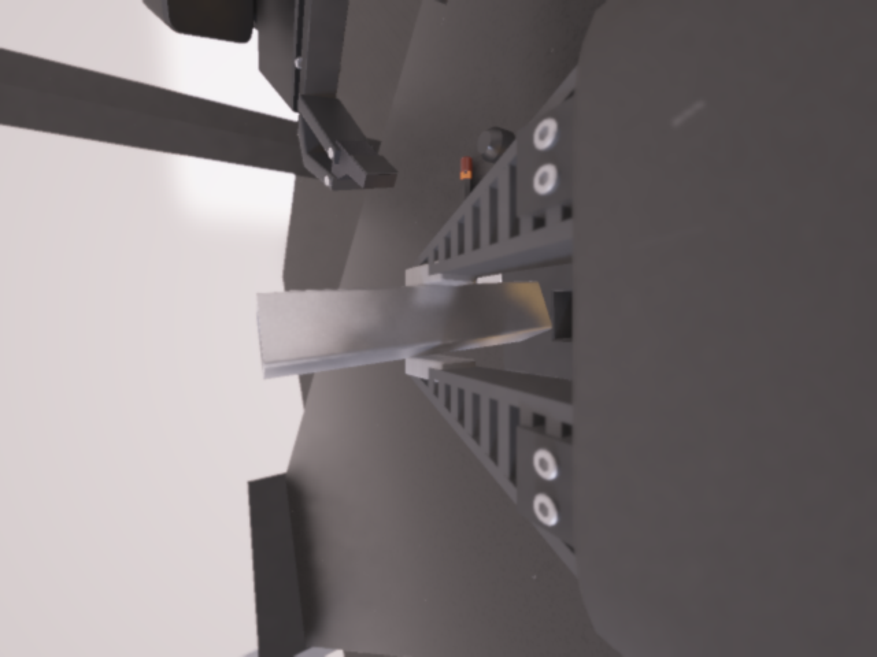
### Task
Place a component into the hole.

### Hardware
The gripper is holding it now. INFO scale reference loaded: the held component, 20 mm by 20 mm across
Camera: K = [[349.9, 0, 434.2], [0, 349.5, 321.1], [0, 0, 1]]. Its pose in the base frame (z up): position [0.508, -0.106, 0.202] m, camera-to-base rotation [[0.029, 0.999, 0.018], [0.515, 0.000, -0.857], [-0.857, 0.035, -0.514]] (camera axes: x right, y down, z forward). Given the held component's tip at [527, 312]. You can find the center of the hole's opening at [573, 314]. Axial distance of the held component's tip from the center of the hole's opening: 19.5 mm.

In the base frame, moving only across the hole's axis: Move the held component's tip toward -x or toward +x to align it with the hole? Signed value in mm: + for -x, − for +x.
-1.8

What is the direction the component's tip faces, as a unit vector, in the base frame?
[-0.05, 0.04, -1.00]

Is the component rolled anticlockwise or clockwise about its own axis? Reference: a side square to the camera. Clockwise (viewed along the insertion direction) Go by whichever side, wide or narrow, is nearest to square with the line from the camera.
anticlockwise

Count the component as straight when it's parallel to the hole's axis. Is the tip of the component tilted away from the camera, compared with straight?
No

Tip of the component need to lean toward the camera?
No

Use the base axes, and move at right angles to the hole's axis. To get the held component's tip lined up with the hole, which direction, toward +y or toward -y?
+y

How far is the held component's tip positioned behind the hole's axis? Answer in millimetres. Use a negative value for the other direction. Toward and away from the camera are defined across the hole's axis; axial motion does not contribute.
6.7

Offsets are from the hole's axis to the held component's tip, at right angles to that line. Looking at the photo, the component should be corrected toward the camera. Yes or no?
Yes

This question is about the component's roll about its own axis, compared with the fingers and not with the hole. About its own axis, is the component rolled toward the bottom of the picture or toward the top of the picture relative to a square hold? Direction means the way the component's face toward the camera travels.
up

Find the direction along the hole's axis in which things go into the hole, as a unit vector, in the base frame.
[0.00, 0.00, -1.00]

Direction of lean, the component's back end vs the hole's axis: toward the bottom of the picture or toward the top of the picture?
down

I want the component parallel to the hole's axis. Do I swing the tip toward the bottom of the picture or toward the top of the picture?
down

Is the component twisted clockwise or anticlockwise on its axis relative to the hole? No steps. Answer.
anticlockwise

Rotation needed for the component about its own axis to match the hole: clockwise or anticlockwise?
clockwise

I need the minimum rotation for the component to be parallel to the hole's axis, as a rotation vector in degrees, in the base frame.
[-2, -3, 0]

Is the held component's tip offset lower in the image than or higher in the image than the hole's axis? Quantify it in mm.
higher, 1.9 mm

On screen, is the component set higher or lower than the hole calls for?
higher

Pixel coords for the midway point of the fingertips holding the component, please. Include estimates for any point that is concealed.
[421, 321]

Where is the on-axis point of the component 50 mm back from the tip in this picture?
[417, 323]

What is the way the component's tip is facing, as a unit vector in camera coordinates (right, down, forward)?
[0.87, -0.09, 0.48]

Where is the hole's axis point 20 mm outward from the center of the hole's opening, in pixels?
[539, 316]

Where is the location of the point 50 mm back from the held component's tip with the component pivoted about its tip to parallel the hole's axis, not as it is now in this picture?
[419, 315]

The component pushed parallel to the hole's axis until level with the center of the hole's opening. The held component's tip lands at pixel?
[559, 311]
